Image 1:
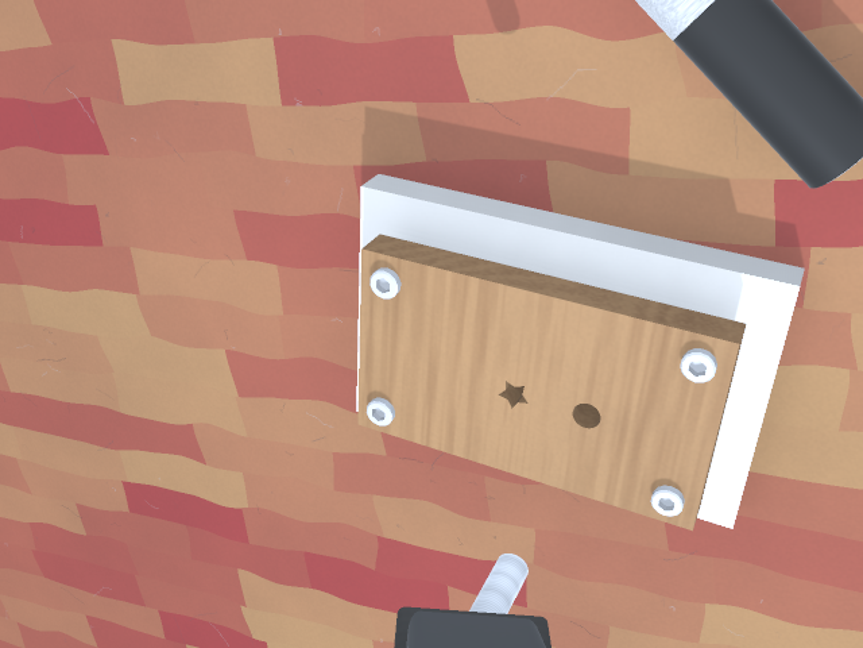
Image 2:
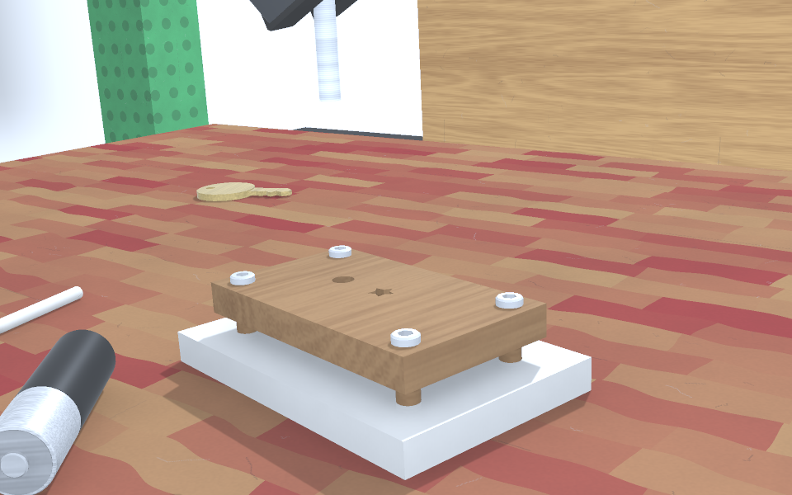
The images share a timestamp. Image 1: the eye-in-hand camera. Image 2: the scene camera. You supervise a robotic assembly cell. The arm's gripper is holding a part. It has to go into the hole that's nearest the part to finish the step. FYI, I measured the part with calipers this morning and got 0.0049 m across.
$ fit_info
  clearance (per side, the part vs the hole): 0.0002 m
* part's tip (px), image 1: [512, 566]
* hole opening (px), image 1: [586, 415]
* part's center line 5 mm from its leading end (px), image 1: [501, 588]
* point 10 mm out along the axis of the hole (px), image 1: [570, 445]
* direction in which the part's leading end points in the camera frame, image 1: [0.41, -0.44, 0.80]
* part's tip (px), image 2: [330, 100]
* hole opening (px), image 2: [343, 279]
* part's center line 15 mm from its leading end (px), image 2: [325, 31]
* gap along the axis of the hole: 42.1 mm
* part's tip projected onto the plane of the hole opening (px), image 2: [342, 278]
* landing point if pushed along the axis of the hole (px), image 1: [590, 418]

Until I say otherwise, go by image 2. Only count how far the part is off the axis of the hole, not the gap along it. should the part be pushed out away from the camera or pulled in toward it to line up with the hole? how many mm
pulled in toward the camera, 0.9 mm

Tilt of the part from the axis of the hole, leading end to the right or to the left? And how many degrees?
0°

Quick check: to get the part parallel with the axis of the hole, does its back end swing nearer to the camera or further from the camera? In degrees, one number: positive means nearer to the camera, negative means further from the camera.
0
